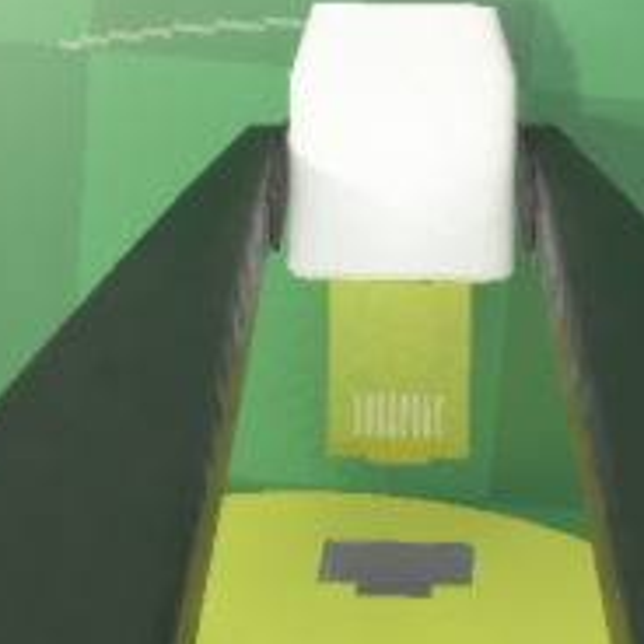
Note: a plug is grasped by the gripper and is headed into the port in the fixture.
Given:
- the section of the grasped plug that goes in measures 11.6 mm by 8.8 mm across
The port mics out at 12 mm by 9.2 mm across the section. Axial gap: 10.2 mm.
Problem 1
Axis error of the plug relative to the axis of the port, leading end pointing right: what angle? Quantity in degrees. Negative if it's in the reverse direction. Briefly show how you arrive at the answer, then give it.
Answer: Leading end at (397, 449)
30 mm back along its center line: (403, 92)
If it were straight, that would be at (399, 98)
The difference has a component of 3.7 px right
At about 12.17 px/mm, that's 3.7 / 12.17 = 0.3 mm
Its rear end leans asin(0.3 / 30) = 1° that way, so its leading end points left
Final answer: -1
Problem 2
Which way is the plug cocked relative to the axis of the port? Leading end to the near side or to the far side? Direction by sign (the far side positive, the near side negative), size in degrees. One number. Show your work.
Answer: If it were straight, the plug would be seen about 67° from end-on
It's seen about 77° from end-on
Its rear end leans 77 - 67 = 10° to the far side, so its leading end points to the near side
Final answer: -10
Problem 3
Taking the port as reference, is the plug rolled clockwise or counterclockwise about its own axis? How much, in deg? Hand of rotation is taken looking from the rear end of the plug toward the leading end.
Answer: 3° counterclockwise
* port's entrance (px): (397, 563)
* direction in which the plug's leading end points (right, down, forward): [-0.02, 1.00, 0.02]
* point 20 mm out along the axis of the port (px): (398, 338)
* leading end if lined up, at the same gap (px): (397, 449)
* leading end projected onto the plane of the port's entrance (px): (397, 562)
